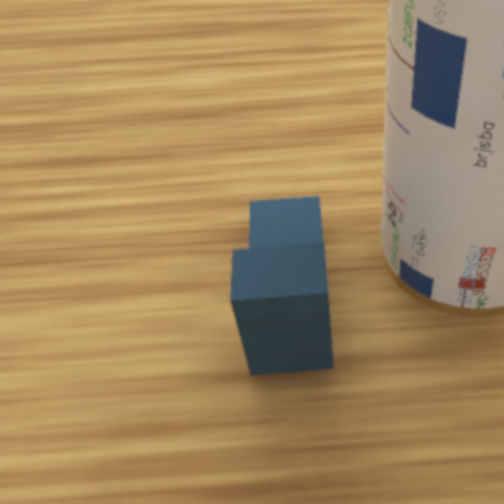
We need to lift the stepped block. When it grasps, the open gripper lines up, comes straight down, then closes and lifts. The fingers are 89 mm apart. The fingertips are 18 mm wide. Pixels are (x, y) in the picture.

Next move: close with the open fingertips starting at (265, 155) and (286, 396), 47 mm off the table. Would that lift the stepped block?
No
